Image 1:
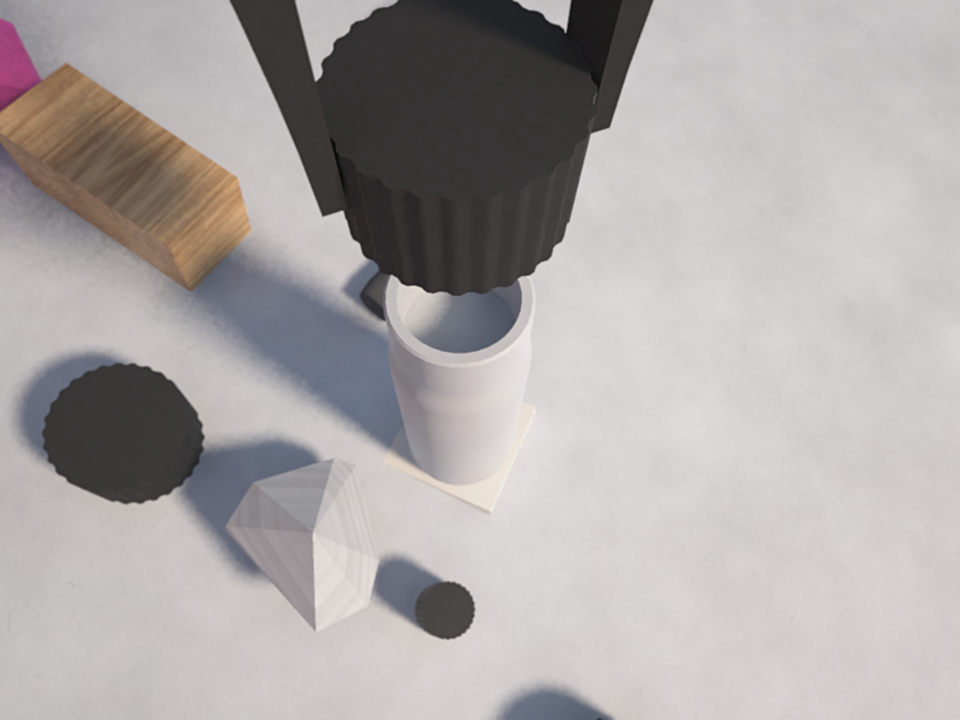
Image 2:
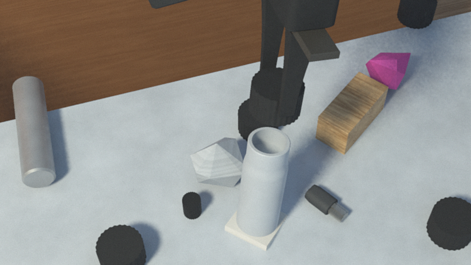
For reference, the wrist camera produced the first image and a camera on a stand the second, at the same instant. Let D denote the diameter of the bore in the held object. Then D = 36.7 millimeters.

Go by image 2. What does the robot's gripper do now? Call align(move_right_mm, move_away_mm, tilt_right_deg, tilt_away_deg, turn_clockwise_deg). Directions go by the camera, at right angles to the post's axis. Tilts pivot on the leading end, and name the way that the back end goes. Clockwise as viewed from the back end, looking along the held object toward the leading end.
align(-0.1, -0.1, 0, 0, 0)
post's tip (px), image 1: [459, 296]
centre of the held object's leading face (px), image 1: [458, 197]
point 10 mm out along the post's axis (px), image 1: [459, 273]
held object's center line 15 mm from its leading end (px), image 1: [457, 138]
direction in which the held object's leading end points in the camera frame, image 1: [-0.02, 0.41, 0.91]
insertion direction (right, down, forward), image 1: [-0.02, 0.42, 0.91]
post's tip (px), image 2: [269, 141]
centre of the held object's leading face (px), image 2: [274, 108]
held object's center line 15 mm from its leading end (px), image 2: [276, 94]
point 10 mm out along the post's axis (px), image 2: [270, 132]
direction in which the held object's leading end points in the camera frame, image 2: [-0.08, 0.72, 0.69]
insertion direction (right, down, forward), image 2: [-0.08, 0.72, 0.69]
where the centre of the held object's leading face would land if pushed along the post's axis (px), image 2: [269, 141]
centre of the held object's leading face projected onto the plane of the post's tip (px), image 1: [459, 296]
